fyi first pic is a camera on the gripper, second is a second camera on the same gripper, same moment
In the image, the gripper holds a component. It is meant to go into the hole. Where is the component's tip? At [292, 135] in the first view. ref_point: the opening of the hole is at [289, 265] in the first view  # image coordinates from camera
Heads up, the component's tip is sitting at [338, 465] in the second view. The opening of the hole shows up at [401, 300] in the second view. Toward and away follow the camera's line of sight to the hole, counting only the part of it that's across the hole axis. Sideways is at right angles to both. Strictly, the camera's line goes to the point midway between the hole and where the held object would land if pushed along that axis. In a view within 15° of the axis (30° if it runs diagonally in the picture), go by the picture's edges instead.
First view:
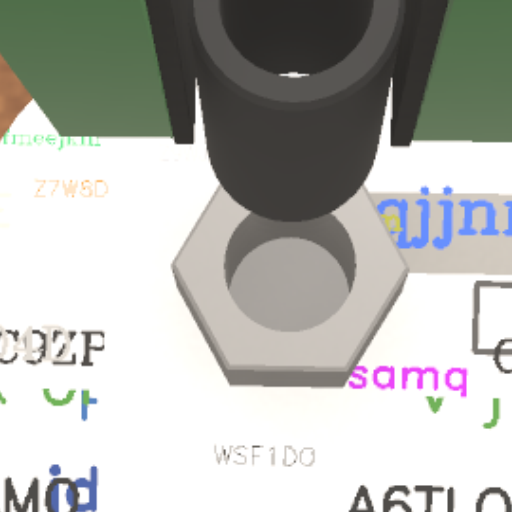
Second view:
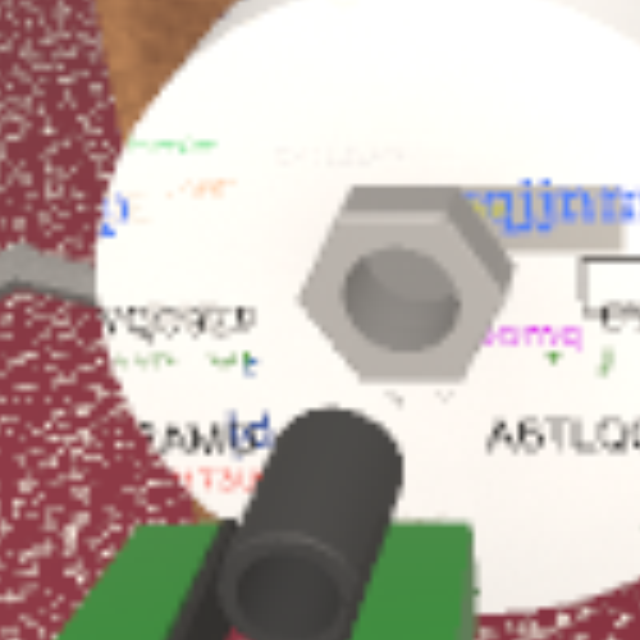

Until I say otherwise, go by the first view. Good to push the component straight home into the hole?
Yes. It's lined up and straight, so guide it straight in.
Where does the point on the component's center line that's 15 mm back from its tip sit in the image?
[294, 49]
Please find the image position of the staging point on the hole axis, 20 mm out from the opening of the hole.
[291, 202]
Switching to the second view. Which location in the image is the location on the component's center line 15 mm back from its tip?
[306, 551]
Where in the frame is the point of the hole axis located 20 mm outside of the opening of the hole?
[369, 385]
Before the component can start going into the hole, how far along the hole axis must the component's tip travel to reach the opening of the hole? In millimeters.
36.1 mm
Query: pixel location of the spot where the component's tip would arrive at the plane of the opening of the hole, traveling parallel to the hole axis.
[400, 300]
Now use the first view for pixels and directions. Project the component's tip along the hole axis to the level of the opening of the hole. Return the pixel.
[288, 265]
